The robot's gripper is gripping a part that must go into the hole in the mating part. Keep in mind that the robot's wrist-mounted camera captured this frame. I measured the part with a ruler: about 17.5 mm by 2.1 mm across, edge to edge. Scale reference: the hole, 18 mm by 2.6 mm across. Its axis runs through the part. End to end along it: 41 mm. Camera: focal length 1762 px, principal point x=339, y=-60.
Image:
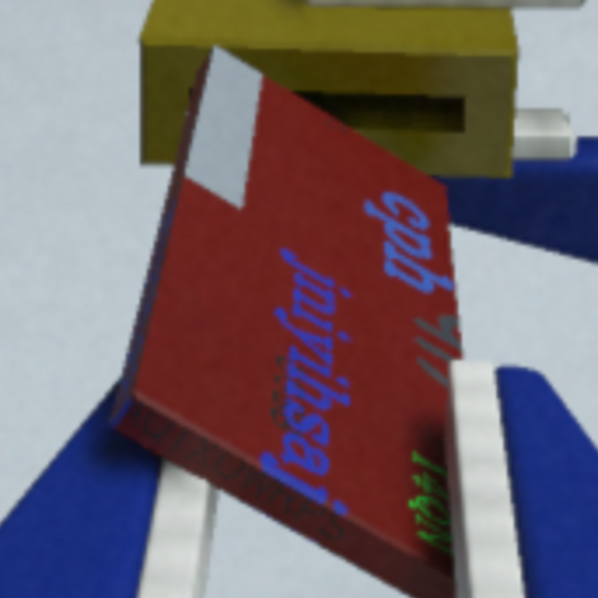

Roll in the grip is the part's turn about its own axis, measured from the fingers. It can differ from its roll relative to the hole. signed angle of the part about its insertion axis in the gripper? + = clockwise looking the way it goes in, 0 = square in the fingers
+32°
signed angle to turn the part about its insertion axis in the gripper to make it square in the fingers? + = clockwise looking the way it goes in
-32°
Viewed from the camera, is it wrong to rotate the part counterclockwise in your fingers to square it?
No
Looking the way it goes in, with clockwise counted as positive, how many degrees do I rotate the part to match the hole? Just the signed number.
-32
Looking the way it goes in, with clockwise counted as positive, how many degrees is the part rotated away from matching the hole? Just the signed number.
+32
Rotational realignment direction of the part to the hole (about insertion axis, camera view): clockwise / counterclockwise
counterclockwise
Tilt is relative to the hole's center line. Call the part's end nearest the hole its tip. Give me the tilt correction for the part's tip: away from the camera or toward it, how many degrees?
Toward the camera, 2°
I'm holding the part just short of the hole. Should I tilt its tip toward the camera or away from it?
Toward the camera.
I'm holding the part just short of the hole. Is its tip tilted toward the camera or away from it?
Away from the camera.
